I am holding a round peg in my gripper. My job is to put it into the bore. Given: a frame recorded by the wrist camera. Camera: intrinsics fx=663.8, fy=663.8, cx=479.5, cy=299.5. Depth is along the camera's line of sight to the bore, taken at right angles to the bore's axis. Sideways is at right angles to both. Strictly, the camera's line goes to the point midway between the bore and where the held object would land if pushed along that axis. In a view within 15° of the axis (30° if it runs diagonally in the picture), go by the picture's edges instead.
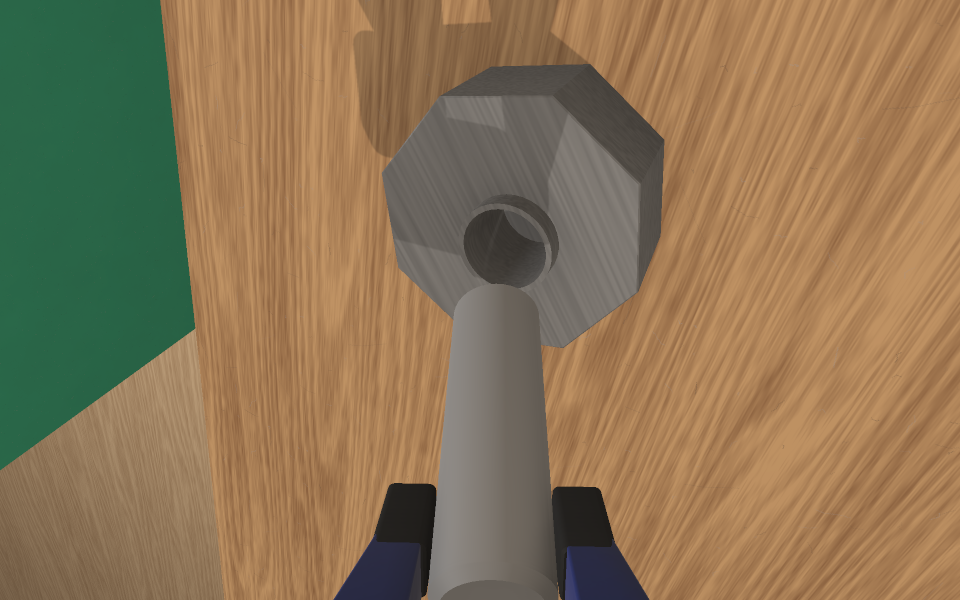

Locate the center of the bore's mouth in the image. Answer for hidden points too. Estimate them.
[503, 250]
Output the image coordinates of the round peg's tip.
[496, 313]
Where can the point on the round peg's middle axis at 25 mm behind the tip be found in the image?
[495, 380]
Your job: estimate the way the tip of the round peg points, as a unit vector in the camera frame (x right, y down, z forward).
[0.03, -0.60, 0.80]
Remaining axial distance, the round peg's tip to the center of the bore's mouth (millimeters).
26.2 mm
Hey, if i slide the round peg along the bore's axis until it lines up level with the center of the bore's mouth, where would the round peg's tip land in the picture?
[528, 268]
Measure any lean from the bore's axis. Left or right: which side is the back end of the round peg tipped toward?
Right
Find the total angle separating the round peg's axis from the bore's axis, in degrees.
21
